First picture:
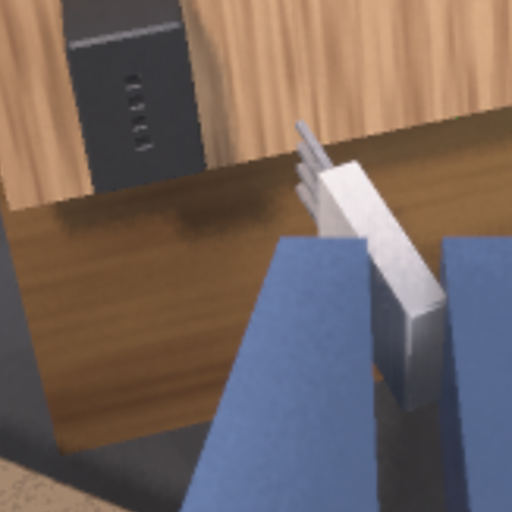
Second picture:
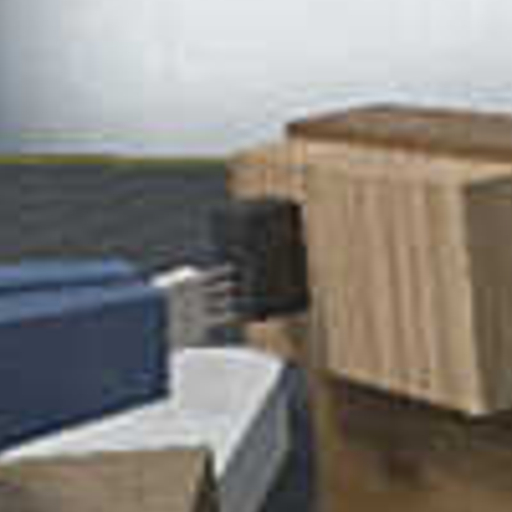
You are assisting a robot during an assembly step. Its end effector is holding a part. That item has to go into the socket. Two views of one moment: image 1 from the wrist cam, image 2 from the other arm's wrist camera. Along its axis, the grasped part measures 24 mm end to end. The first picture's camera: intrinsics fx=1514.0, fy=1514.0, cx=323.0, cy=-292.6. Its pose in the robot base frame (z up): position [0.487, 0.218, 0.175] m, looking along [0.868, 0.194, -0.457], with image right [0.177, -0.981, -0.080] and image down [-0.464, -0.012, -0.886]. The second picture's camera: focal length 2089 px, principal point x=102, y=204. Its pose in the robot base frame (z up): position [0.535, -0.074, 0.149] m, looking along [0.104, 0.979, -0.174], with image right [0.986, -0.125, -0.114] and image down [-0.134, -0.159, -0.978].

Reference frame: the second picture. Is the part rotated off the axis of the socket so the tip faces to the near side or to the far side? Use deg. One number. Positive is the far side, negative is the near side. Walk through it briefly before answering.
If it were straight, the part would be seen about 59° from end-on
It's seen about 47° from end-on
Its rear end leans 59 - 47 = 12° to the near side, so its tip points to the far side
Final answer: 12
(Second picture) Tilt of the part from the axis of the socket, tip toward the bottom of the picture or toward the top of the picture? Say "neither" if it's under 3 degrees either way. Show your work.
Tip at x=231, y=291
10 mm back along its center line: x=186, y=308
If it were straight, that would be at x=177, y=304
The difference has a component of 5.4 px toward the bottom of the picture
At about 6.41 px/mm, that's 5.4 / 6.41 = 0.8 mm
Its rear end leans asin(0.8 / 10) = 5° that way, so its tip points toward the top of the picture
Final answer: up
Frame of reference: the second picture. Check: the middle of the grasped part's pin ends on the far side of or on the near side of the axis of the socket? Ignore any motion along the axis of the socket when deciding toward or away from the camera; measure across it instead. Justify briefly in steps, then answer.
The second picture: tip at x=231, y=291, socket at x=232, y=264
The first picture: tip at x=299, y=156, socket at x=138, y=112
Let g be the gap along the axis, d the offset away from the second picture's camera, and s the offset downward in the second picture
s ≈ 4.2 mm
In the second picture it looks 1.1 mm out along the axis: 0.86 g + 0.51 d = 1.1
In the first picture it looks 13.9 mm across the axis (right is positive): -0.96 d + 0.27 s = 13.9
Solving: g = 9.2 mm, d = -13.3 mm
Final answer: near side
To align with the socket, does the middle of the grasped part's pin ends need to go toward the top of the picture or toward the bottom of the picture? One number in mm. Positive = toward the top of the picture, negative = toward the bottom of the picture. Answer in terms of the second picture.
4.2
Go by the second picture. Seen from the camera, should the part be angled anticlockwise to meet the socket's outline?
Yes
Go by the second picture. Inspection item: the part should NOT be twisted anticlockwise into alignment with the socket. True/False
False
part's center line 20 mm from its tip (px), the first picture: x=400, y=317
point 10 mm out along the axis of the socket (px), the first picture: x=149, y=187
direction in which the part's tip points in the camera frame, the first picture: [-0.42, -0.41, 0.81]
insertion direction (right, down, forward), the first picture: [-0.21, -0.43, 0.88]
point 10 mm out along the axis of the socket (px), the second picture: x=181, y=276
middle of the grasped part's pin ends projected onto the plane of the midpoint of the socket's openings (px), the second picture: x=279, y=280
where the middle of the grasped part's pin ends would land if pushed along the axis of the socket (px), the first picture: x=281, y=89
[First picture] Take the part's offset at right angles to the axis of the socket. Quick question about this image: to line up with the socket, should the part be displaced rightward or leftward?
It should be displaced leftward.
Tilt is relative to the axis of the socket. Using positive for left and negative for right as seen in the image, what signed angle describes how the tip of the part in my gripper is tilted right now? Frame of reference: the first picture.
13°
